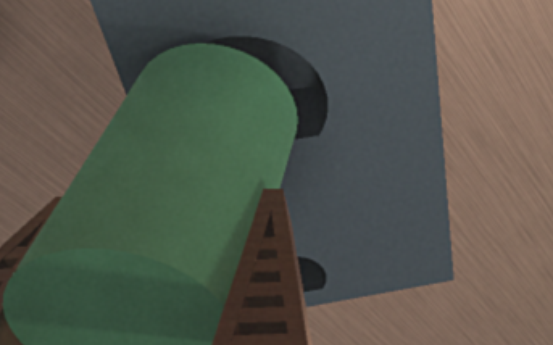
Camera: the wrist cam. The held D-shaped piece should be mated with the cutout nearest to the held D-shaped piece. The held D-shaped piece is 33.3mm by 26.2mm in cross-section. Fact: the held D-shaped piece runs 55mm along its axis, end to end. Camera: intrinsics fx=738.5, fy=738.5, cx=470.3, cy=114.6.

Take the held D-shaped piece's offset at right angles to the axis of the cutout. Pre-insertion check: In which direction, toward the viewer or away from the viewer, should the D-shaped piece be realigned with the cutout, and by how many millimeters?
Away from the viewer, 1.2 mm
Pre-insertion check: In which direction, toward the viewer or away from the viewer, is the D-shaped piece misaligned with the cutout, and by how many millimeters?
Toward the viewer, 1.2 mm
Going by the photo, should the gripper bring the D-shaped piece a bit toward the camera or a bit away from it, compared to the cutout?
A bit away from the camera, 1.2 mm.
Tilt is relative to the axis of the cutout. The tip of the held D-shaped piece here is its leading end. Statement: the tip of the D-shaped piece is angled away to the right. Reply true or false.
true
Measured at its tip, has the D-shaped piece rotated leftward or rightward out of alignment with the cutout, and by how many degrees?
Rightward, 10°
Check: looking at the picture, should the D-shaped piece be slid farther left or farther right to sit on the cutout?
Farther right
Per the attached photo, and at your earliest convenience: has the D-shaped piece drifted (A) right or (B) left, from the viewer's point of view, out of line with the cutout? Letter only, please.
B
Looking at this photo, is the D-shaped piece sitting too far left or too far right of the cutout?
It's sitting too far left.
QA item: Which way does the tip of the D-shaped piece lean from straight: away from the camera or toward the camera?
The tip leans 3° toward the camera.
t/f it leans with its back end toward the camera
false
